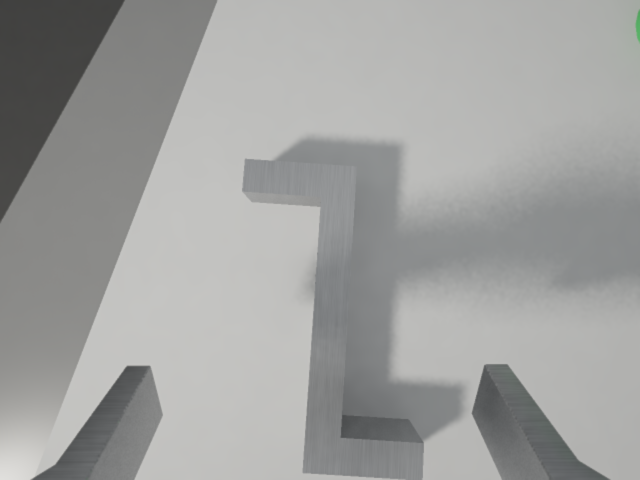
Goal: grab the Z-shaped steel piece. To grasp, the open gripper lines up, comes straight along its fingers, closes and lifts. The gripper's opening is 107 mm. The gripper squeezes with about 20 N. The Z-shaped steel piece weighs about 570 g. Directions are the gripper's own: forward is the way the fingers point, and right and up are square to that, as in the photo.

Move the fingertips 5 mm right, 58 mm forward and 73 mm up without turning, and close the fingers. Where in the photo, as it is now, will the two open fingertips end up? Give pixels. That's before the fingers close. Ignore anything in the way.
[195, 136] and [467, 137]

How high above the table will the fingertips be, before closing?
44 mm

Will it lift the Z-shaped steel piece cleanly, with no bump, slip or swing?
No
